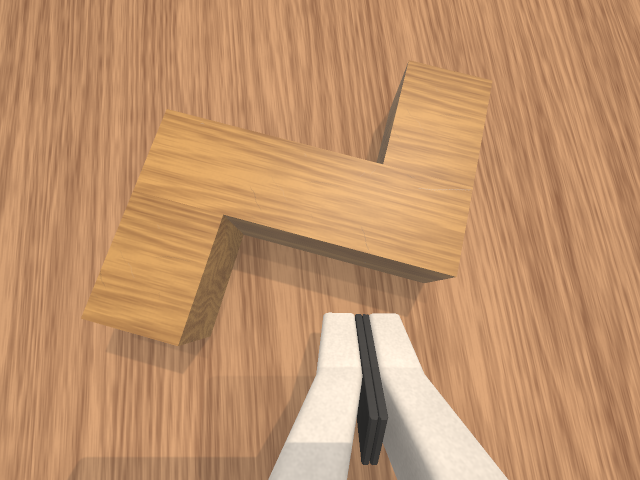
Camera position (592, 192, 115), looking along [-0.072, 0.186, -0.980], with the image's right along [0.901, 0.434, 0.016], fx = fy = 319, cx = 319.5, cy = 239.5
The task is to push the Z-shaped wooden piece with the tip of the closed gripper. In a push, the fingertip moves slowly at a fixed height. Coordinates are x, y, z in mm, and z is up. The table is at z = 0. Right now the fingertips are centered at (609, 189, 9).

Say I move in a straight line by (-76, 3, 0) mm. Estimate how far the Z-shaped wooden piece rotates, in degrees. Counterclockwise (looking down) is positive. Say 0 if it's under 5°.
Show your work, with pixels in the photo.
The push goes from (359, 337) to (160, 228).
In the photo, it goes mostly left.
The center of mass is at (306, 203).
The push's line passes below the center of mass.
Pushing left, below the center of mass, turns it clockwise.
Answer: -24

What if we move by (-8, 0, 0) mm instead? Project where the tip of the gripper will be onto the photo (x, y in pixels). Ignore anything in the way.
(337, 326)

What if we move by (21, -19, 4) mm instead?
(398, 431)
